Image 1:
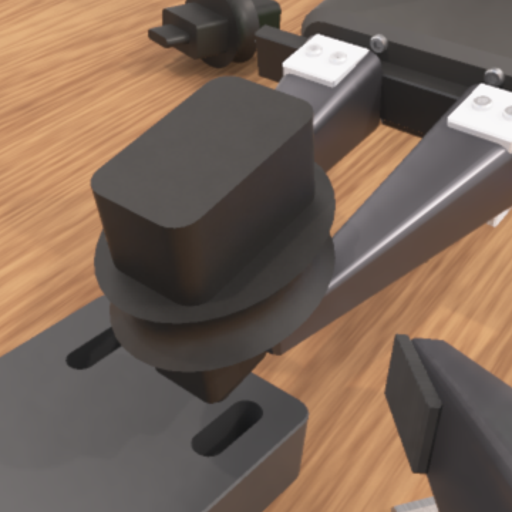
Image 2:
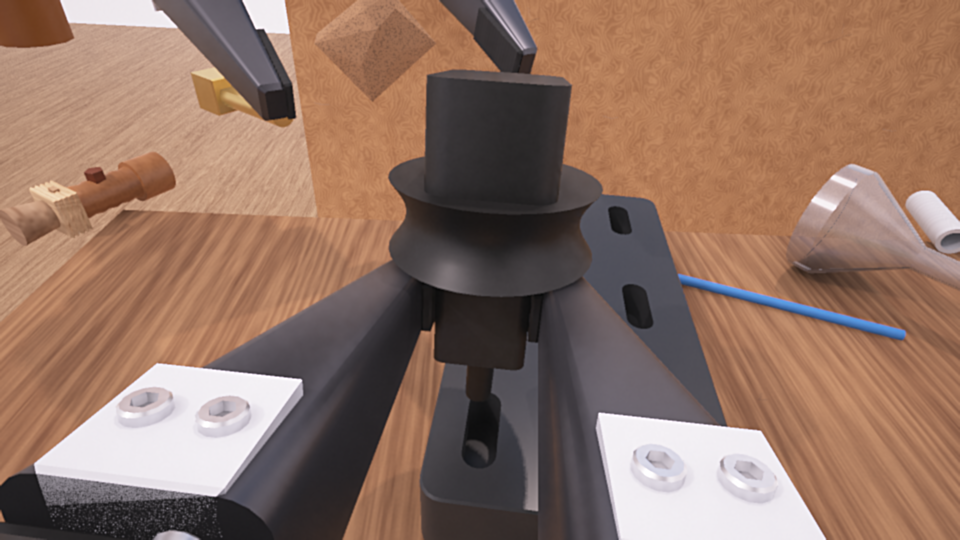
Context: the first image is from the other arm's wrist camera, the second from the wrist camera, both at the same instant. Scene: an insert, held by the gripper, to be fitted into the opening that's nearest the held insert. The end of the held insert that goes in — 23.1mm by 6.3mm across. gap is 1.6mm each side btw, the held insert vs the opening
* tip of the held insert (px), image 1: [236, 372]
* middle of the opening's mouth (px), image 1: [227, 427]
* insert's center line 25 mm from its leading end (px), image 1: [227, 310]
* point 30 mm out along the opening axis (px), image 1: [233, 346]
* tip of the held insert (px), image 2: [481, 375]
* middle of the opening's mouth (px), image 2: [482, 427]
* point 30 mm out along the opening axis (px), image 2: [488, 352]
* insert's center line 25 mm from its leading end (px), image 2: [487, 288]
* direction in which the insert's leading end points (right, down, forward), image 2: [-0.06, 0.92, 0.39]
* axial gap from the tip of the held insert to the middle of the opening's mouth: 21.5 mm
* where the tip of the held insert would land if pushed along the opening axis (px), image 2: [477, 427]
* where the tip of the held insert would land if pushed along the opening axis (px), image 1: [232, 429]
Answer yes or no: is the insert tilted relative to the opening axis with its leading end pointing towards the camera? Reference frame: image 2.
yes
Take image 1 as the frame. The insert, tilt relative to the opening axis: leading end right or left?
right
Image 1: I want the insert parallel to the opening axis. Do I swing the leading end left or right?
left
